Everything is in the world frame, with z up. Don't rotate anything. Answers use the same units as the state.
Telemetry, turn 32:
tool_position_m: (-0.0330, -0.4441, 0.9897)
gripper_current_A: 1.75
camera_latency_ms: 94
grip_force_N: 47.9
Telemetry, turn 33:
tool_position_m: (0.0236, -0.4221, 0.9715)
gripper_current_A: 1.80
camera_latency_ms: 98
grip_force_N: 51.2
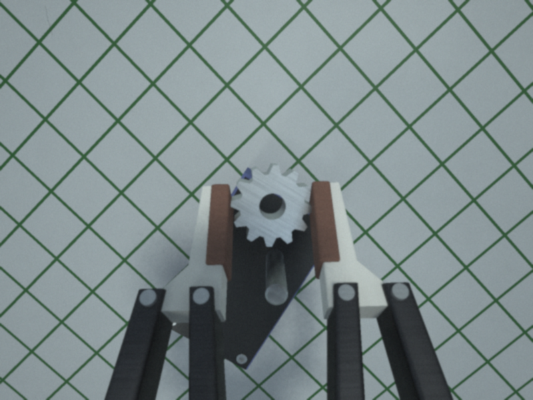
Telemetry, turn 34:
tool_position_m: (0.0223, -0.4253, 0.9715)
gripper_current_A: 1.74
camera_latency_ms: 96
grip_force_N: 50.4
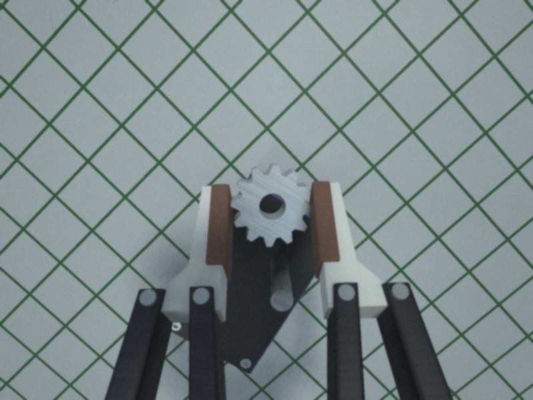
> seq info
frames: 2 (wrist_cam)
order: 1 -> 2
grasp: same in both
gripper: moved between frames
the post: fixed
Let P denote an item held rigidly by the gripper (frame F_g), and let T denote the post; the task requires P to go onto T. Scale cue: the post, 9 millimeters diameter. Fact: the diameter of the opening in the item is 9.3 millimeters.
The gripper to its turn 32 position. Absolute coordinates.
(-0.0330, -0.4441, 0.9897)
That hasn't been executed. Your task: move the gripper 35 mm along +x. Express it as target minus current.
(0.0350, 0.0000, 0.0000)
